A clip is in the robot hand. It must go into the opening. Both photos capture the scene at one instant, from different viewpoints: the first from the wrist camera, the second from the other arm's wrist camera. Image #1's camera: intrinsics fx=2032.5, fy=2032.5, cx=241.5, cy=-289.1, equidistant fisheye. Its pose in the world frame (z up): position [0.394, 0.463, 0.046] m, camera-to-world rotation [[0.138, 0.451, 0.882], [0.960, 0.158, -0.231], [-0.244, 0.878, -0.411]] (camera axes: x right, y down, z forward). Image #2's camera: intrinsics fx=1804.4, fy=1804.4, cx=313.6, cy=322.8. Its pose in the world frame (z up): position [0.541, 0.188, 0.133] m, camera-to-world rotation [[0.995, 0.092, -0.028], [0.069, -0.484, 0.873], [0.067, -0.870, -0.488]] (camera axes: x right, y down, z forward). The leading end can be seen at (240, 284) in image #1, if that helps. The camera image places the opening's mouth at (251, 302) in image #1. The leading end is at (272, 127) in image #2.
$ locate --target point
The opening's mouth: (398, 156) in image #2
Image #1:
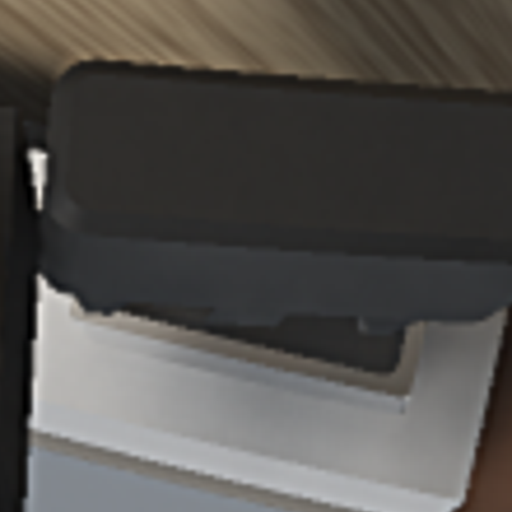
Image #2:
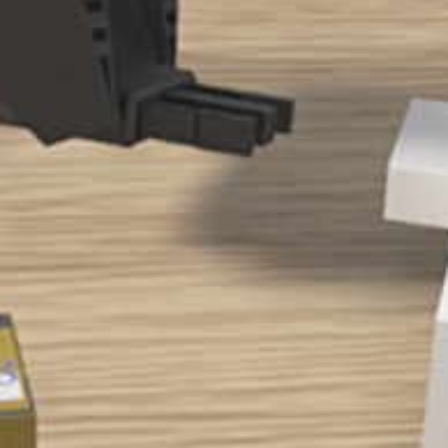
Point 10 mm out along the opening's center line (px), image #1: (247, 280)
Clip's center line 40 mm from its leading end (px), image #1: (334, 161)
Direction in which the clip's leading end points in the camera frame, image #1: [-0.11, 0.41, 0.90]
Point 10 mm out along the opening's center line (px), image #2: (333, 147)
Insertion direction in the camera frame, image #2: [0.98, 0.14, -0.12]
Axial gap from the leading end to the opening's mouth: 19.4 mm
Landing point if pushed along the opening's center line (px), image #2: (400, 144)
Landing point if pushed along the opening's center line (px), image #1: (249, 326)
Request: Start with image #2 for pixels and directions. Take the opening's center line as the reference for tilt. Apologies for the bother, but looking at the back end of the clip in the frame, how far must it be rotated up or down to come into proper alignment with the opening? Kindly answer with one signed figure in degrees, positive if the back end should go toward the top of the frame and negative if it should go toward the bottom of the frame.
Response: -2°
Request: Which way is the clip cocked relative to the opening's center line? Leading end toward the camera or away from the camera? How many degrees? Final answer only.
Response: Toward, 8°
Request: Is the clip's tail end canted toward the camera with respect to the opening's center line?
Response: No
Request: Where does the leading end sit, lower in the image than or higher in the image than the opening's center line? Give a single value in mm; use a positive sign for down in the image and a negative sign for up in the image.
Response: -1.8
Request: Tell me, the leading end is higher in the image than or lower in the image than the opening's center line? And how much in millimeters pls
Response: Higher, 1.8 mm
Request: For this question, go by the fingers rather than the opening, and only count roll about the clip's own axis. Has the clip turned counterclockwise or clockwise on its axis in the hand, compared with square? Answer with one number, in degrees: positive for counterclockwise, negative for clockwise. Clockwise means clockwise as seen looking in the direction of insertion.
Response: -5
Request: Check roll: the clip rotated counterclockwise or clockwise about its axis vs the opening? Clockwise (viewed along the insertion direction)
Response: Counterclockwise
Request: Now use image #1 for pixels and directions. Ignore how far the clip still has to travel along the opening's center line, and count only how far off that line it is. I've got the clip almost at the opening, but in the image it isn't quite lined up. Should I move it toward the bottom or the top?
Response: top
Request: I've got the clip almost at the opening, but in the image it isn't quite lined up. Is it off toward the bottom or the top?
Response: bottom
